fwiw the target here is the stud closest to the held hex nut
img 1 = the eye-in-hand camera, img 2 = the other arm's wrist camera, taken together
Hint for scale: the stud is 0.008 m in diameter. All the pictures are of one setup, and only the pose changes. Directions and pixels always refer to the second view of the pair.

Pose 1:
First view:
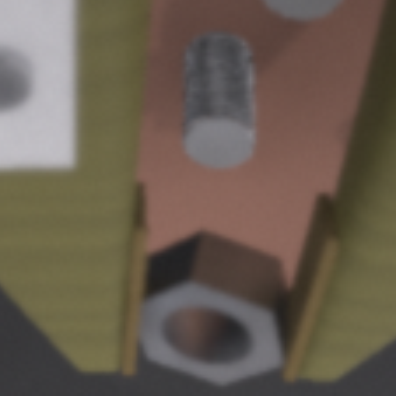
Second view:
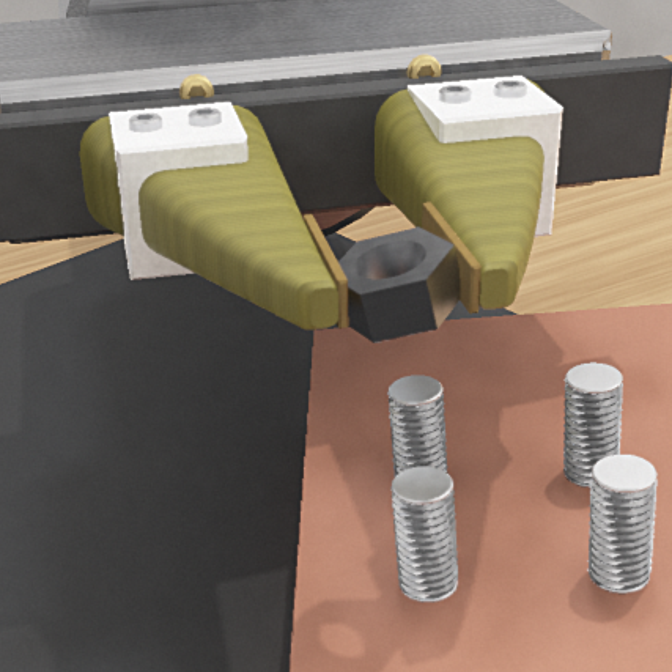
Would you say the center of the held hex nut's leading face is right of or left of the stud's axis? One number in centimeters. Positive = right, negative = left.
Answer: -0.10
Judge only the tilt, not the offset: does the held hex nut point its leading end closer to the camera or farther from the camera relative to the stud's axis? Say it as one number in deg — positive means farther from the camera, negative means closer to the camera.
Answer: 2.8
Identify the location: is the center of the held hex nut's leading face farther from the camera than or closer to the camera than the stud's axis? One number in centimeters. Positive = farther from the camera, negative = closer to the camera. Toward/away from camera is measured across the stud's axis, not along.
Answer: 0.31

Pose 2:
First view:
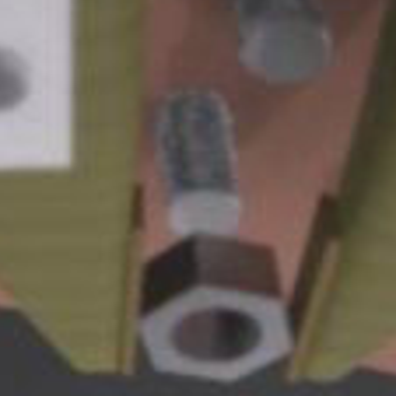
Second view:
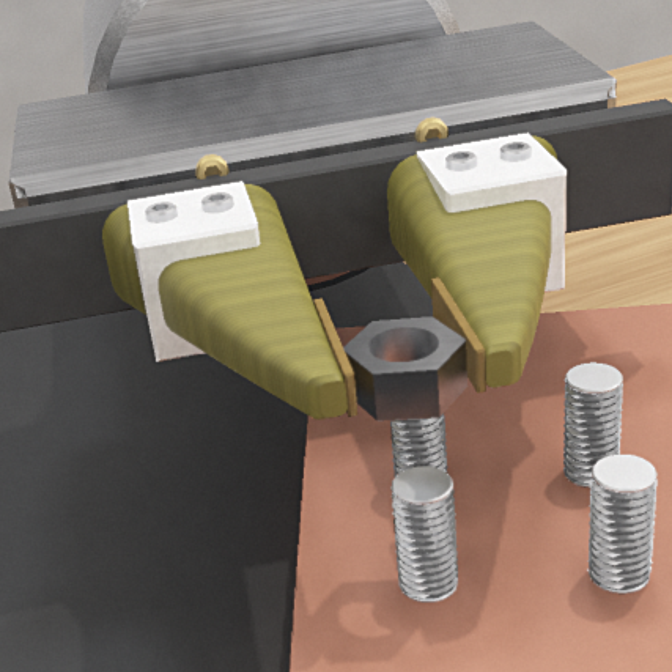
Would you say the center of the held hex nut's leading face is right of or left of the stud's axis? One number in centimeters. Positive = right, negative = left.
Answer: -0.11
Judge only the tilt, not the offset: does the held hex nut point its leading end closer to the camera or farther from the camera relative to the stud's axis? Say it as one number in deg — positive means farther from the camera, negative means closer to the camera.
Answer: 0.0
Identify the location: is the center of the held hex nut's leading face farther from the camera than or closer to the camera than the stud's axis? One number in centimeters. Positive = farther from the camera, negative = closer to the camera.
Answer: 0.31
